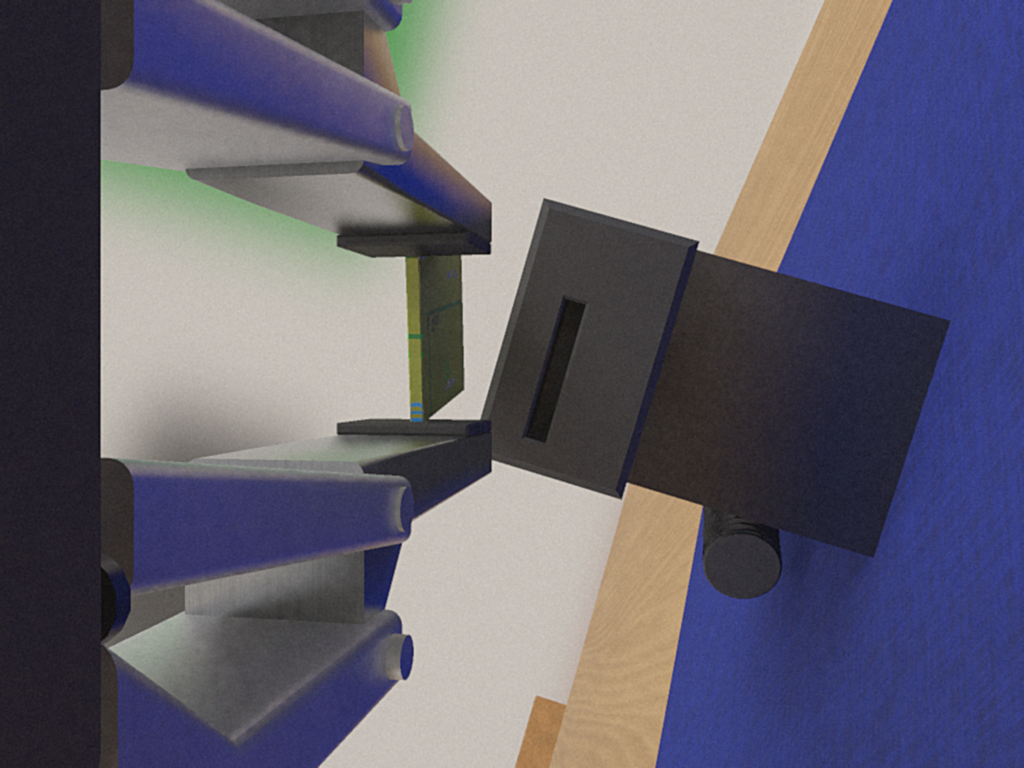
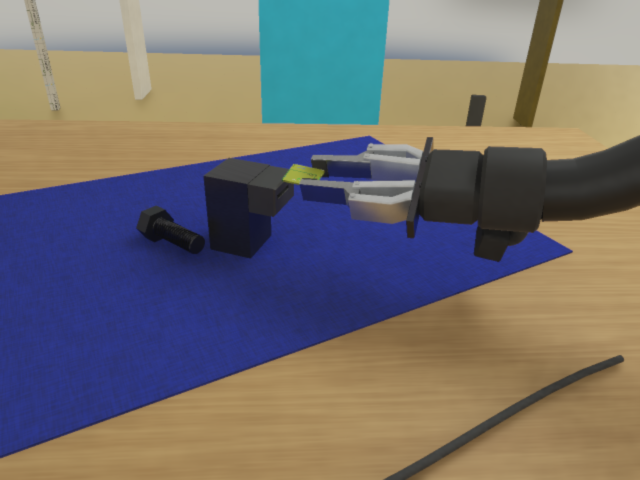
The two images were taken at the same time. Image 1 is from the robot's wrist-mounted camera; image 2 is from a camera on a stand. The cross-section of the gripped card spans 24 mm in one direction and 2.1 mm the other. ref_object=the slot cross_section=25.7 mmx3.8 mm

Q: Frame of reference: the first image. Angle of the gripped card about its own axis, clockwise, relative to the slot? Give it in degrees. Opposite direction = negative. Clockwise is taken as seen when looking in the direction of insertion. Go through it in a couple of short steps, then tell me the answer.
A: Across its leading end, its midline runs from (455, 252) to (459, 389)
Matched to the slot, that would run from (475, 255) to (440, 386)
So it's rolled about 16° anticlockwise
So: -16
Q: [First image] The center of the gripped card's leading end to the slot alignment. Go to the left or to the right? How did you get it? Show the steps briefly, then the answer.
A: Leading end at (457, 321), slot at (555, 371)
Gap along the axis ≈ 3.3 mm
Pushed straight in, it lands at (460, 321)
Its miss has a component of 94.6 px to the left
Scale that way ≈ 5.58 px/mm
Offset = 94.6 / 5.58 = 17.0 mm
So: right
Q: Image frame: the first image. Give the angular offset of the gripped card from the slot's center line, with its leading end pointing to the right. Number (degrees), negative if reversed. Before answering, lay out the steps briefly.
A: Leading end at (457, 321)
30 mm back along its center line: (417, 339)
If it were straight, that would be at (422, 321)
The difference has a component of 5.3 px to the left
At about 6.74 px/mm, that's 5.3 / 6.74 = 0.8 mm
Its back end leans asin(0.8 / 30) = 2° that way, so its leading end points to the right
So: 2
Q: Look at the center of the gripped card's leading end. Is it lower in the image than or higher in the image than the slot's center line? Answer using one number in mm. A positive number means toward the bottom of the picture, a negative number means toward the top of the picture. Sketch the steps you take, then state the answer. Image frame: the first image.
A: Leading end at (457, 321), slot at (555, 371)
Gap along the axis ≈ 3.3 mm
Pushed straight in, it lands at (460, 321)
Its miss has a component of 49.5 px toward the top of the picture
Scale that way ≈ 5.62 px/mm
Offset = 49.5 / 5.62 = 8.8 mm
So: -8.8
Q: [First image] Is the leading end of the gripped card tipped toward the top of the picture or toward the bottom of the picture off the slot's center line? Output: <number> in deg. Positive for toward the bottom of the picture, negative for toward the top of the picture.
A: -5
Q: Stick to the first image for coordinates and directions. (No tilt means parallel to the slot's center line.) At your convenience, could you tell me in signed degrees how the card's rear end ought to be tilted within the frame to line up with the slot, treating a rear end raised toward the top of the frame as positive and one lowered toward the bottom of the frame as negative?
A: +5°
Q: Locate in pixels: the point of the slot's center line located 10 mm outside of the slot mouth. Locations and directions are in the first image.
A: (551, 374)
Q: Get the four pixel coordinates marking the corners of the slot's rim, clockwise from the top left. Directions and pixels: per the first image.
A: (565, 298), (586, 304), (545, 443), (524, 437)
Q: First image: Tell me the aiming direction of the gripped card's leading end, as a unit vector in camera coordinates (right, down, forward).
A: [0.14, -0.14, 0.98]
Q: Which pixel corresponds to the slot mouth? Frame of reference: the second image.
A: (283, 191)
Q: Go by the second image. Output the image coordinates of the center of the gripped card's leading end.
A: (287, 172)
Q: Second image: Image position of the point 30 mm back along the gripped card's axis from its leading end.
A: (317, 178)
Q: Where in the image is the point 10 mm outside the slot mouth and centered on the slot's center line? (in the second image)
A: (293, 193)
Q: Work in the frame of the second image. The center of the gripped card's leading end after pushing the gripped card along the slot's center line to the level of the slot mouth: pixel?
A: (284, 171)
